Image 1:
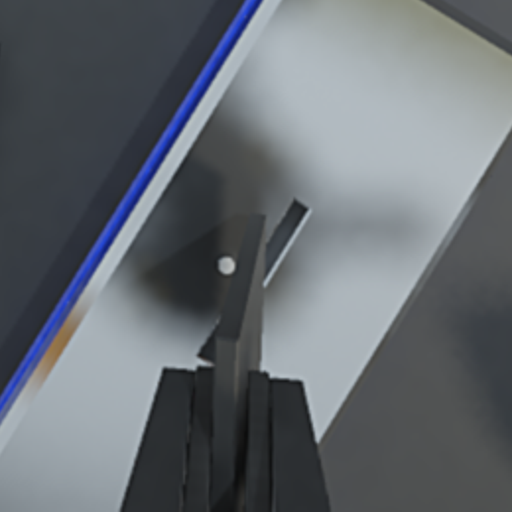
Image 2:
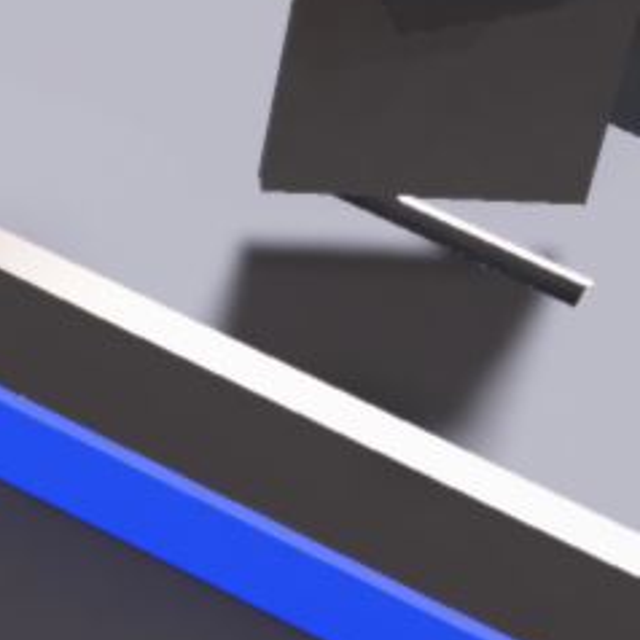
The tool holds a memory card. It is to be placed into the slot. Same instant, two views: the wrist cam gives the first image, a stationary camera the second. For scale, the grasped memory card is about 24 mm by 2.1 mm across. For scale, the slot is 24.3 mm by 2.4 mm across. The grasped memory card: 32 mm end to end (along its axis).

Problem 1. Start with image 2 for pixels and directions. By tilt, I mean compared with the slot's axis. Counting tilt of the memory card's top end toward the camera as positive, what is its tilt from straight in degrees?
-7°
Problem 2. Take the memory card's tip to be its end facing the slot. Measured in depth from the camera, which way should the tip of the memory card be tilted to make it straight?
Away from the camera
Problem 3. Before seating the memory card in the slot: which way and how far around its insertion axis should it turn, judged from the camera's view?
clockwise 30°
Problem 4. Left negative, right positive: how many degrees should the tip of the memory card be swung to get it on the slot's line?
-3°
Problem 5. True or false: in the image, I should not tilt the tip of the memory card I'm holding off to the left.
False
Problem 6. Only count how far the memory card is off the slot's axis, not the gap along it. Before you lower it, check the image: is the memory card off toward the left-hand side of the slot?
Yes
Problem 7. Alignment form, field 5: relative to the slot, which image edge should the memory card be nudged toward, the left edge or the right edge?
Right edge
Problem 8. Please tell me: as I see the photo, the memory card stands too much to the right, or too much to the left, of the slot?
Too much to the left
